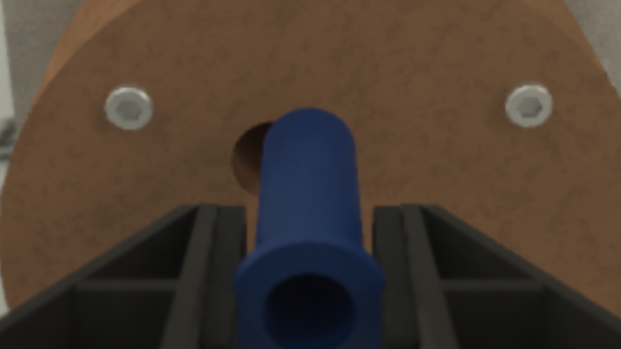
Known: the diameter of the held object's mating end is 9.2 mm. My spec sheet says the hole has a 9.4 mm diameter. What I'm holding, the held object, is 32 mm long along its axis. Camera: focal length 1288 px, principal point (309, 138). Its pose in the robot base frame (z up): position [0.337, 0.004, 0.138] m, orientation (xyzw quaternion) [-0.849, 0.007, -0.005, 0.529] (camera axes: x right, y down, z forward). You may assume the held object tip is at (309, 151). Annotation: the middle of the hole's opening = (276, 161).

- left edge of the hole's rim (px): (231, 162)
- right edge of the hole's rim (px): (320, 161)
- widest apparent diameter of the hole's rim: 90 px
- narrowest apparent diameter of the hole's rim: 79 px
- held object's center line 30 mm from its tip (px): (309, 300)
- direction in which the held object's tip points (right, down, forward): [0.00, -0.37, 0.93]
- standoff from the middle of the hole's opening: 6.5 mm
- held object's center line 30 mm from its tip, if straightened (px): (315, 324)
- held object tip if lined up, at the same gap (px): (275, 191)
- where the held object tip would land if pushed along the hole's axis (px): (308, 122)
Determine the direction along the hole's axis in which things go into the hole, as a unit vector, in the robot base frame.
[0.00, 1.00, 0.00]
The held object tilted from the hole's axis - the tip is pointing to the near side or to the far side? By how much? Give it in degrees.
far side, 4 deg
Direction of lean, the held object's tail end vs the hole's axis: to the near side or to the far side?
near side
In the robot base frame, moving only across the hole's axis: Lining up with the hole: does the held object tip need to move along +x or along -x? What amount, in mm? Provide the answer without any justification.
-x, 3.4 mm
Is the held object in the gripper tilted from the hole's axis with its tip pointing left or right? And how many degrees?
right, 1 deg
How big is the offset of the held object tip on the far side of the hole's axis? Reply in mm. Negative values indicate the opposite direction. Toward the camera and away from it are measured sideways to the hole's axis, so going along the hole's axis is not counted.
-4.5
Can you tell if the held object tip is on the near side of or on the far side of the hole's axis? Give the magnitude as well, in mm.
near side, 4.5 mm
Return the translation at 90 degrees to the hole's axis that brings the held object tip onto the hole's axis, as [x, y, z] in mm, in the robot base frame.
[-3.4, 0.0, -4.5]
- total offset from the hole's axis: 5.6 mm
